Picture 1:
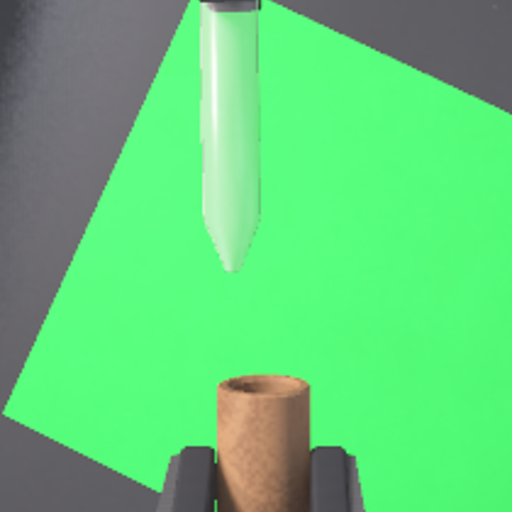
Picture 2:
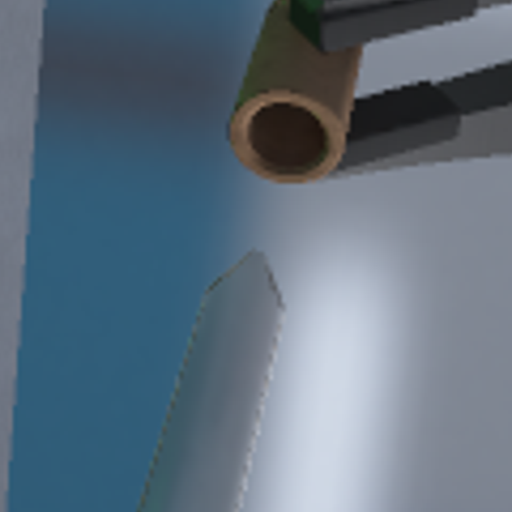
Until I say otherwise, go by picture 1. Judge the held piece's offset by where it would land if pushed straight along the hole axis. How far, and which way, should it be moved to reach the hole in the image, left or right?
4.9 mm right
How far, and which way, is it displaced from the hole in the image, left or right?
4.9 mm left
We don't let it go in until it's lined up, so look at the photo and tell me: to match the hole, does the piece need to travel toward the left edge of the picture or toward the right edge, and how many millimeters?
Toward the right edge, 4.9 mm
